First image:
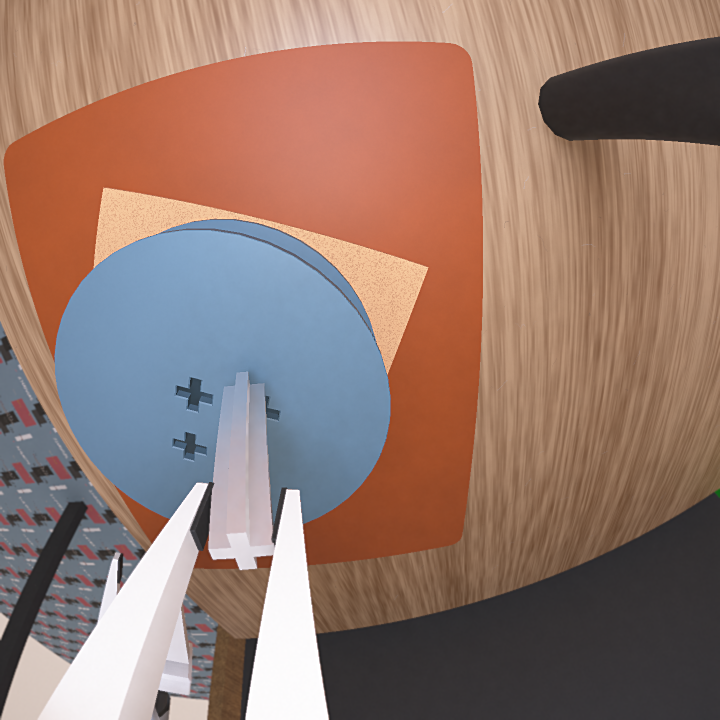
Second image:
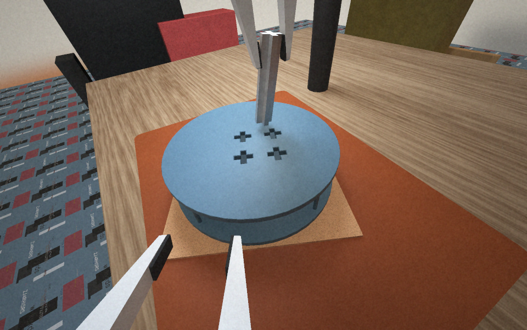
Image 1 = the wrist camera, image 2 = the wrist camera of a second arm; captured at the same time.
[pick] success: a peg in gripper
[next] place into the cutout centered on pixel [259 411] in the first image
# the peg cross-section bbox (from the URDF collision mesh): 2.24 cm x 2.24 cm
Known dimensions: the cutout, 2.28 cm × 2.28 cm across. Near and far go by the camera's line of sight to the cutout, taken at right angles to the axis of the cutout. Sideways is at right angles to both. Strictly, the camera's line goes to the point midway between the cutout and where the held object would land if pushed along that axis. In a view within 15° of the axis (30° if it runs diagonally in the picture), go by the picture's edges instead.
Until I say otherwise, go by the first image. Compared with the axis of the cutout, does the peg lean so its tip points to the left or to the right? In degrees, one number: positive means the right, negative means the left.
-8
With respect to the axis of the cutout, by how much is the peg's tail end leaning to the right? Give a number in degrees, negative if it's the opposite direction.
8
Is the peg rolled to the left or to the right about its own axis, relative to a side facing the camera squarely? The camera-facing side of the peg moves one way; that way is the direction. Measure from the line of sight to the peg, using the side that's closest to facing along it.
left
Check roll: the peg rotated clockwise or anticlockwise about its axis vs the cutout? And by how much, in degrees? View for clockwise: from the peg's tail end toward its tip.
16 deg anticlockwise
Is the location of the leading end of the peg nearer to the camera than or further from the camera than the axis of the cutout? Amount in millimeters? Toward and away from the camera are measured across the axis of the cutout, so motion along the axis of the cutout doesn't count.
17.6 mm nearer
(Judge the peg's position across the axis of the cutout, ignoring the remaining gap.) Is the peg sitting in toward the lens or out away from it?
in
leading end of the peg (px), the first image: (244, 389)
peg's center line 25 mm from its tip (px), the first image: (243, 416)
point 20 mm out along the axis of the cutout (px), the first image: (255, 432)
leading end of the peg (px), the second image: (263, 121)
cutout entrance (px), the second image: (272, 133)
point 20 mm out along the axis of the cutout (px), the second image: (272, 120)
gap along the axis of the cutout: 8.8 mm
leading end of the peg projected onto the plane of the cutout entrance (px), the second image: (263, 126)
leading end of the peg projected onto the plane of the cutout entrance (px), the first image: (247, 381)
